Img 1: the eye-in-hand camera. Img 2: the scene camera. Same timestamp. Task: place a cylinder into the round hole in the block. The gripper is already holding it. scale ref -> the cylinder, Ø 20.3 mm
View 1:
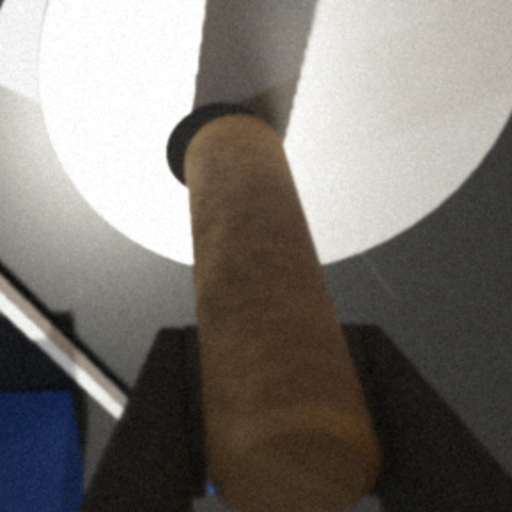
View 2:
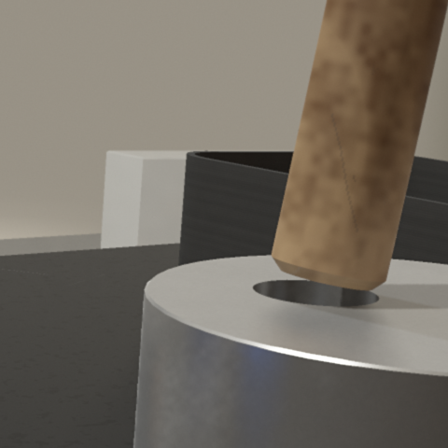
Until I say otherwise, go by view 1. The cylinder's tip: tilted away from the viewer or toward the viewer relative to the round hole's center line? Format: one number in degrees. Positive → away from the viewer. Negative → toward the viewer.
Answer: 9
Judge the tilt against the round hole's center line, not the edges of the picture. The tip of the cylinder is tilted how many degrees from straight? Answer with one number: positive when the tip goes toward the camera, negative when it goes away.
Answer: -9°
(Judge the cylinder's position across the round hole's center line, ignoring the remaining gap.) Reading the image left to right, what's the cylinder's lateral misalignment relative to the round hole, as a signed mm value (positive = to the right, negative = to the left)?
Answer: +3.0 mm
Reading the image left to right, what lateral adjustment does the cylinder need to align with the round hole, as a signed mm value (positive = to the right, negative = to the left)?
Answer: -3.0 mm
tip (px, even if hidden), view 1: (234, 159)
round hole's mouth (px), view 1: (218, 151)
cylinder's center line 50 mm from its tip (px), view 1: (260, 295)
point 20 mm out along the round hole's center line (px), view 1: (225, 210)
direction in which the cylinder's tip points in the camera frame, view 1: [0.01, -0.60, 0.80]
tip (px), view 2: (326, 279)
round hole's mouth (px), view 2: (316, 292)
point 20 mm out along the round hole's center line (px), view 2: (326, 179)
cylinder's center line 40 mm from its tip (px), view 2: (376, 51)
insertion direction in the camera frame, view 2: [-0.09, 0.98, 0.16]
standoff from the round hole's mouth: 3.0 mm
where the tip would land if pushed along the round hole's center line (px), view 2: (324, 296)
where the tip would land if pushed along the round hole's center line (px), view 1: (233, 151)
